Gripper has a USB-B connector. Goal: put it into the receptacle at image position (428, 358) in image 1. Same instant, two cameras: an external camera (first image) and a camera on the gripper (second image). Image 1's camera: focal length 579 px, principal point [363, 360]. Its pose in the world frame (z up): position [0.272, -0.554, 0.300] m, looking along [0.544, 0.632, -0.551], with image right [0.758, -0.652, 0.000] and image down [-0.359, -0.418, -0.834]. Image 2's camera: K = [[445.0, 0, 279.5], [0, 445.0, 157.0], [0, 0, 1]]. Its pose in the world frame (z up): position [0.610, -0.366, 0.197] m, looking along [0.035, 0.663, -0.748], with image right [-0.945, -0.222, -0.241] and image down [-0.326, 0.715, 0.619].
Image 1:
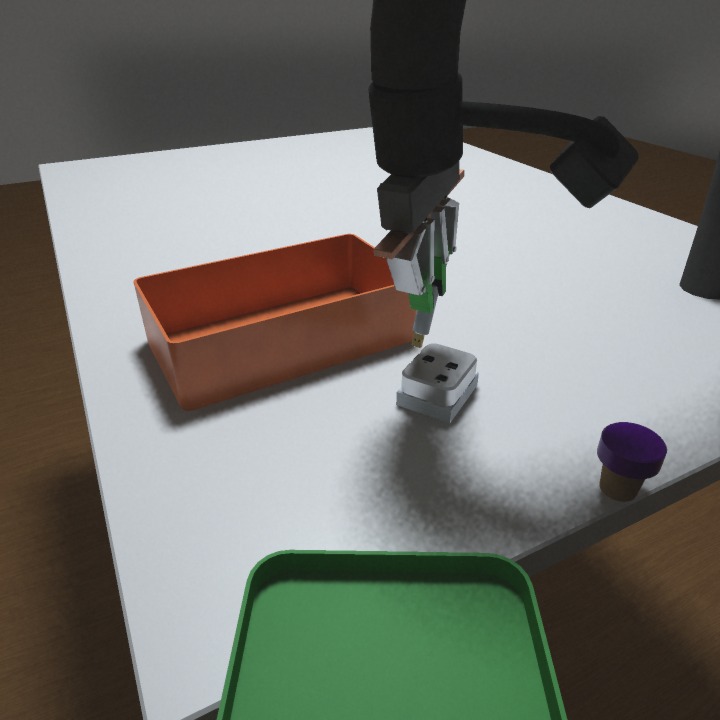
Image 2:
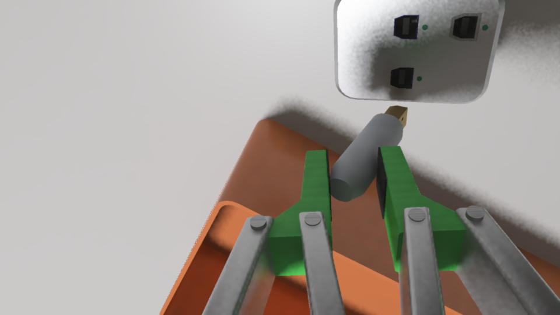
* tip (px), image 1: [417, 345]
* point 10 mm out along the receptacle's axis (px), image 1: [429, 348]
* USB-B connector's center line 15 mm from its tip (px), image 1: [421, 329]
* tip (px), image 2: [398, 114]
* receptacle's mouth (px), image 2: [401, 77]
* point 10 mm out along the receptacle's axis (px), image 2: [400, 90]
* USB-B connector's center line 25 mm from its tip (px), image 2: [373, 146]
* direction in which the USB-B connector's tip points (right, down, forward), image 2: [0.53, -0.53, 0.66]
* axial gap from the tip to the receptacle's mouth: 8.8 mm
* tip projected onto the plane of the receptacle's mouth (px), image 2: [399, 102]
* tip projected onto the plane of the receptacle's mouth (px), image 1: [416, 354]
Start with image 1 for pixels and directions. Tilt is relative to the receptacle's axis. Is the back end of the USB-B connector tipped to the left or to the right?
right
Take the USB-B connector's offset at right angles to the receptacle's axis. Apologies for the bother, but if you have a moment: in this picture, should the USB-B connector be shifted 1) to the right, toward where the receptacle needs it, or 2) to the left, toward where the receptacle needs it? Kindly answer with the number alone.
1
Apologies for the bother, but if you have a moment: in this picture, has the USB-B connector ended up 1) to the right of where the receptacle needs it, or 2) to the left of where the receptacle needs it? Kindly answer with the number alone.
2
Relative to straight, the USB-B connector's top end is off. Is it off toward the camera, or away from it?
away
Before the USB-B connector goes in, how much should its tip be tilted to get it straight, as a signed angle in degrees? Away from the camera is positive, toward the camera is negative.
+16°
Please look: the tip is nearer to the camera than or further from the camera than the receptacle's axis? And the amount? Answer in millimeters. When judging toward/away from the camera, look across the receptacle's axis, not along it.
4.8 mm further
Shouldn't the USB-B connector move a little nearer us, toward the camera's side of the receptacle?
Yes
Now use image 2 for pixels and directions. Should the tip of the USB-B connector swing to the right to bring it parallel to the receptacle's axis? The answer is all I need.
no
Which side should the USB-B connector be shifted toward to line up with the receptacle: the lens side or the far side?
the lens side
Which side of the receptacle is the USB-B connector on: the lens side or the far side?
the far side
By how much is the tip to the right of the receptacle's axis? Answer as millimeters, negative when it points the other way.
-0.3
